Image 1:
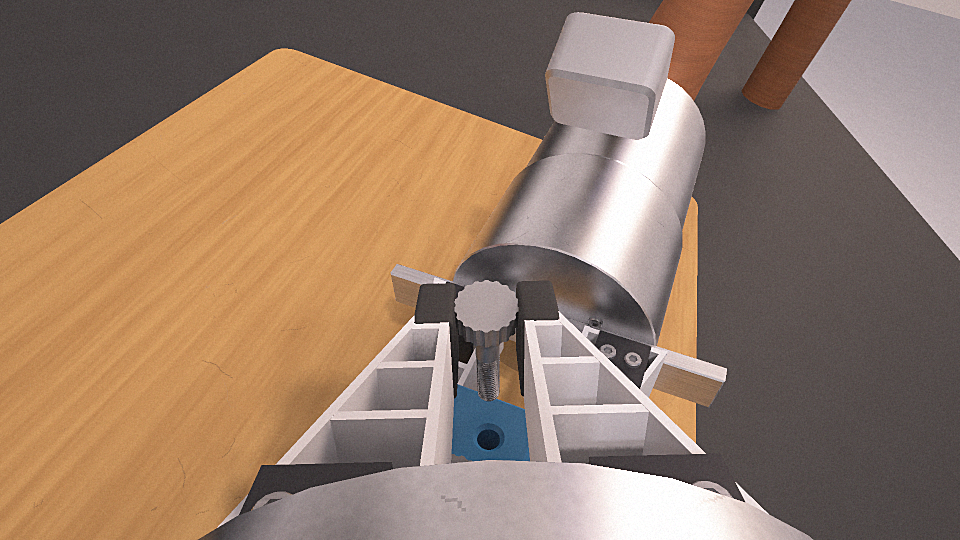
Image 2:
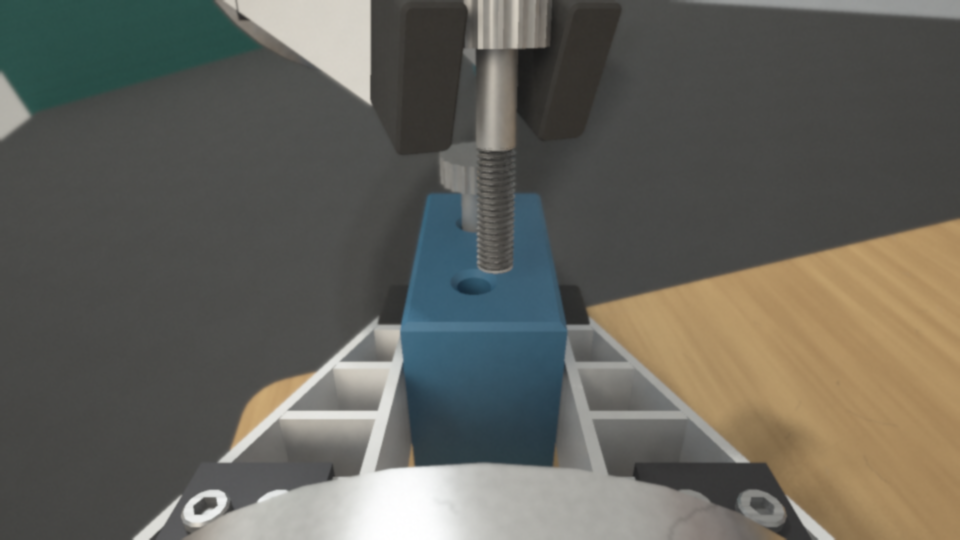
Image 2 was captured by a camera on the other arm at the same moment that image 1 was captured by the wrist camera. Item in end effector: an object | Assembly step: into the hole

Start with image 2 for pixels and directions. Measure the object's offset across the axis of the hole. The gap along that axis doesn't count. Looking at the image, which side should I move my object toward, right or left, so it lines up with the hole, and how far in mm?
Left, 3.6 mm
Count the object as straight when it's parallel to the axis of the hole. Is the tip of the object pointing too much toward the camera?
Yes
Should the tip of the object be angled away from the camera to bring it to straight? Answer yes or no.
yes
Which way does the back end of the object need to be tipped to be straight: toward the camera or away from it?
The back end needs to be tipped toward the camera.
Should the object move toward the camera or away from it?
away
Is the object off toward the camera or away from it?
toward
